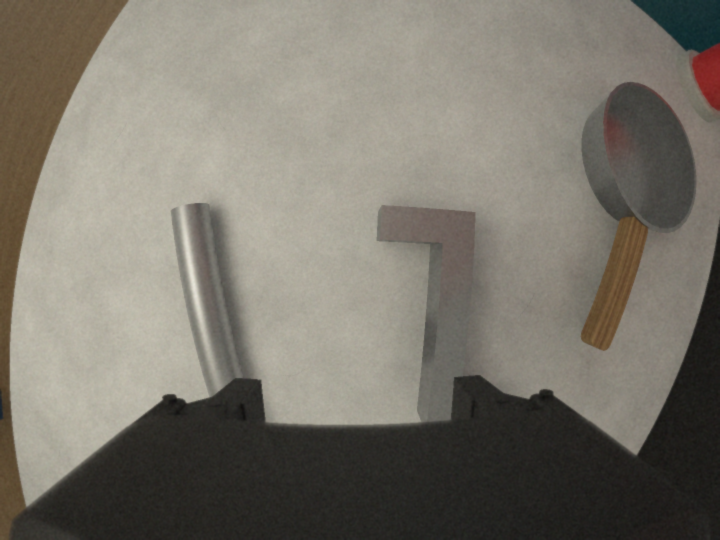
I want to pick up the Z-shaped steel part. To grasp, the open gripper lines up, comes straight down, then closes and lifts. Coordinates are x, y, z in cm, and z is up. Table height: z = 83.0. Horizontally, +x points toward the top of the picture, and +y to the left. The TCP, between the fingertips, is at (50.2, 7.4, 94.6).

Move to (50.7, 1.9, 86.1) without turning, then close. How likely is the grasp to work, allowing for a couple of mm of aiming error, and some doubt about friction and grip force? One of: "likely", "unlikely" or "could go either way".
could go either way

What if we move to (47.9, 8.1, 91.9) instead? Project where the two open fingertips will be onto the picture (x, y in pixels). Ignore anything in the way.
(268, 420) and (418, 420)

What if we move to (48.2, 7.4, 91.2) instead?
(284, 408) and (430, 406)

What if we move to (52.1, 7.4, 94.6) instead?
(259, 350) and (456, 348)

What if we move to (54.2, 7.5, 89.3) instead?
(286, 277) and (425, 276)
